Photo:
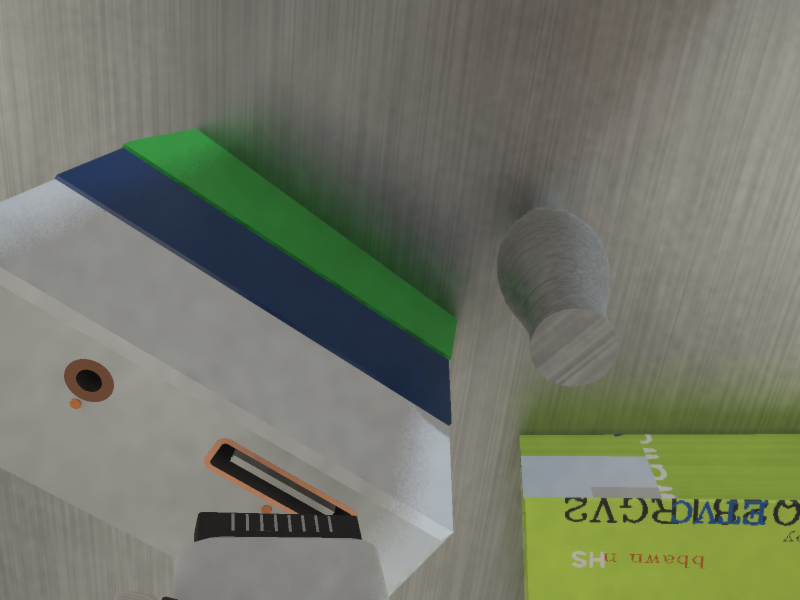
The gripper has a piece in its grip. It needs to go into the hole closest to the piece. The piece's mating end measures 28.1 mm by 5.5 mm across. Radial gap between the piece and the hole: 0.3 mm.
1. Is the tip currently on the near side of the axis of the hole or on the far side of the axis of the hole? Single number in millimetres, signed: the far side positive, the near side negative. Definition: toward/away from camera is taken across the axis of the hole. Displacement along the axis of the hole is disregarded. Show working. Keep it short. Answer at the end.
Tip at [278, 523], hole at [282, 489]
Gap along the axis ≈ 8.8 mm
Pushed straight in, it lands at [288, 489]
Its miss has a component of 2.0 px to the near side
Scale that way ≈ 4.1 px/mm
Offset = 2.0 / 4.1 = 0.5 mm
So: -0.5
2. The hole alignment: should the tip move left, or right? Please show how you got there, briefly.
Tip at [278, 523], hole at [282, 489]
Gap along the axis ≈ 8.8 mm
Pushed straight in, it lands at [288, 489]
Its miss has a component of 6.4 px right
Scale that way ≈ 5.28 px/mm
Offset = 6.4 / 5.28 = 1.2 mm
So: Left
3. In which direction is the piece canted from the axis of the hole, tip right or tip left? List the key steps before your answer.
Tip at [278, 523]
10 mm back along its center line: [282, 572]
If it were straight, that would be at [264, 568]
The difference has a component of 18.5 px right
At about 6.14 px/mm, that's 18.5 / 6.14 = 3.0 mm
Its back end leans asin(3.0 / 10) = 17° that way, so its tip points left
So: Left
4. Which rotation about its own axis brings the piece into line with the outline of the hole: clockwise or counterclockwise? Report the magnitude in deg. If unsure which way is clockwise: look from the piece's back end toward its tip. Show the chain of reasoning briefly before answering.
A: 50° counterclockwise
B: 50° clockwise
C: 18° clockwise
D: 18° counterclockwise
Across its tip, its midline runs from [196, 521] to [354, 524]
Matched to the hole, that would run from [204, 503] to [344, 541]
So it's rolled about 18° counterclockwise
So: C
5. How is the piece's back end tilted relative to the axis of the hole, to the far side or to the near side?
Far side
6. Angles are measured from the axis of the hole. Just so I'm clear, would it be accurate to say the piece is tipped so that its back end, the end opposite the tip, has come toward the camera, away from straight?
No
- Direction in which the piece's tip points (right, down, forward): [-0.23, -0.51, 0.83]
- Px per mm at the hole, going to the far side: 4.1
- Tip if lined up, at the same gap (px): [271, 523]
